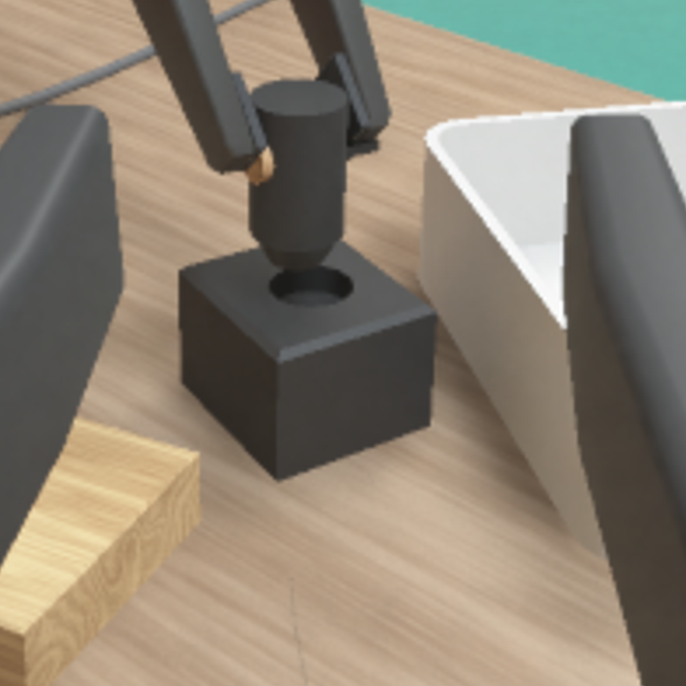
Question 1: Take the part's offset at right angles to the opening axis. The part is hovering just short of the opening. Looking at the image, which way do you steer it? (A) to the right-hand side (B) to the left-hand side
A
